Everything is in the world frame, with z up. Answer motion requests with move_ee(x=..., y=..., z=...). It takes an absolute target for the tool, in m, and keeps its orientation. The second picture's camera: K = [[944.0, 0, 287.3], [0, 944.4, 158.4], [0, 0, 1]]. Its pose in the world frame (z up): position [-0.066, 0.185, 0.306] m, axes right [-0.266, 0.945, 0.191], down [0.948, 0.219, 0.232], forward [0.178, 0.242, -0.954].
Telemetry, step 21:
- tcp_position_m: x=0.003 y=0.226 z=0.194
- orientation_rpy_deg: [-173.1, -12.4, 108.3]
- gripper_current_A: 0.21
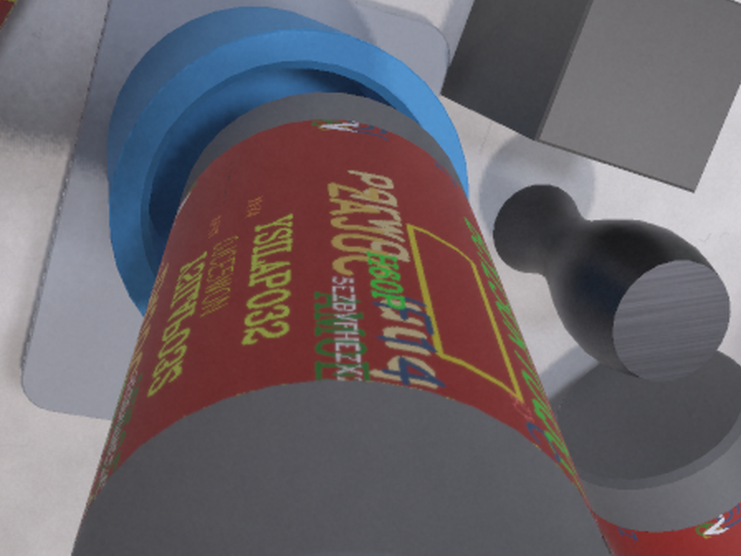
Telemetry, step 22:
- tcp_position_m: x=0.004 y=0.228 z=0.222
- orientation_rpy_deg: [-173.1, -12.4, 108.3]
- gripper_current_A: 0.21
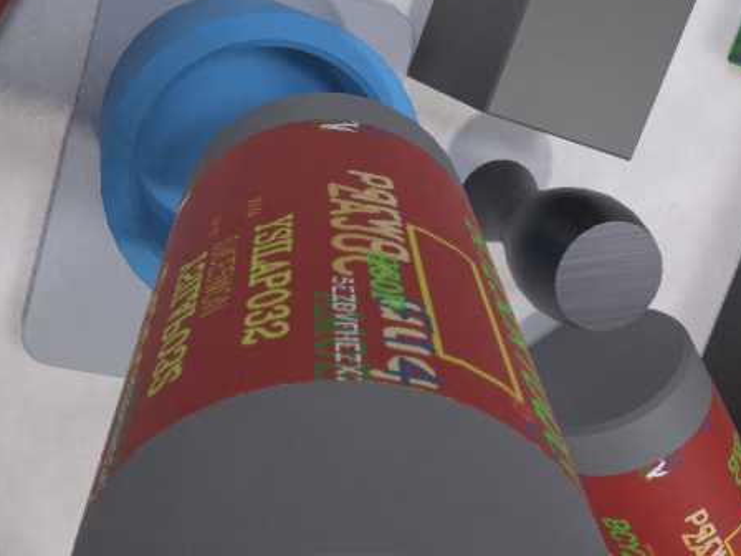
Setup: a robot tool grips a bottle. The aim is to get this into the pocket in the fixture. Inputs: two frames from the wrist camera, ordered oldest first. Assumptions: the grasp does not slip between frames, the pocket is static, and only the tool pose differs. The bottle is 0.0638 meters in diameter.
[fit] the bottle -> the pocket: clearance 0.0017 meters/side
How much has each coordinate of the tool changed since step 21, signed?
x=0.001 y=0.002 z=0.028

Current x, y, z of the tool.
x=0.004 y=0.228 z=0.222

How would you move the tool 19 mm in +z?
move_ee(x=0.004, y=0.228, z=0.241)
